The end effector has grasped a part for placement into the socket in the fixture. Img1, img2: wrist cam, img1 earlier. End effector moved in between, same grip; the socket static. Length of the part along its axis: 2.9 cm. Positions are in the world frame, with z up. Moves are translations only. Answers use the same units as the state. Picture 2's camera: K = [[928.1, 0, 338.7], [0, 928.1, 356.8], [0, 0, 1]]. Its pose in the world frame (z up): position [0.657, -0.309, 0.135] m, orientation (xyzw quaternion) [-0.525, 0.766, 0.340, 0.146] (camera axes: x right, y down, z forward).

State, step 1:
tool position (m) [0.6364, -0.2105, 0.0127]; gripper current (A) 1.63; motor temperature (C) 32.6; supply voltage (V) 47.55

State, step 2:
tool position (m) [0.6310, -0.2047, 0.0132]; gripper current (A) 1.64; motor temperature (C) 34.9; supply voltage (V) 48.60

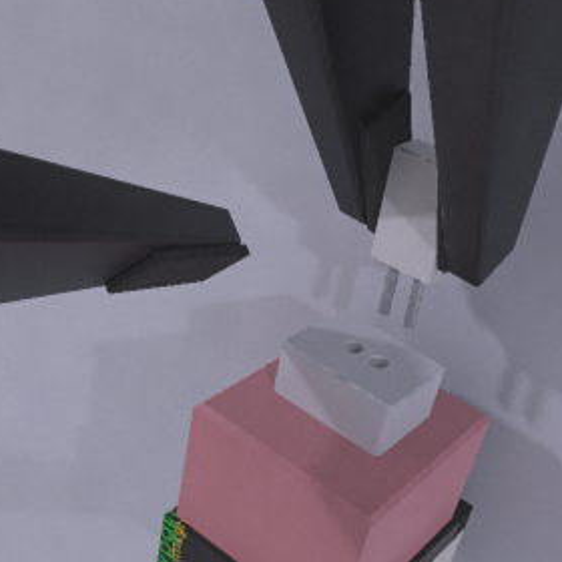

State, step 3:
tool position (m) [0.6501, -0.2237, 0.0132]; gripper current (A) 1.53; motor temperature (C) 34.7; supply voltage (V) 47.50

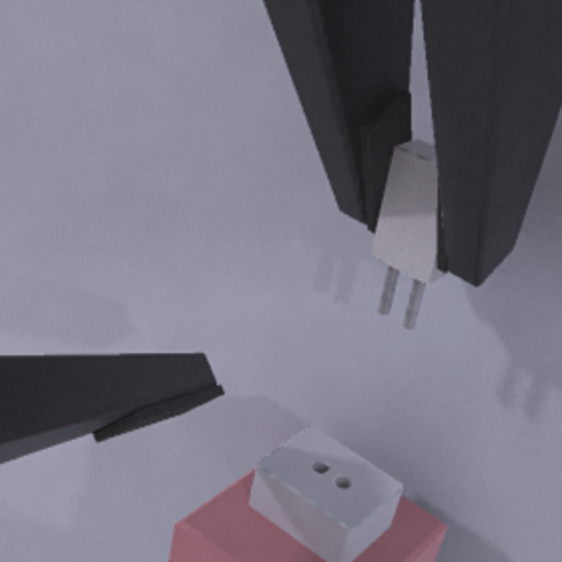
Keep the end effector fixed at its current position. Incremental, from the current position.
[0.0000, 0.0000, 0.0000]
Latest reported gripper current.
1.53 A
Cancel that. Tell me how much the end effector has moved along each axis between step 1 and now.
[0.0137, -0.0132, 0.0005]
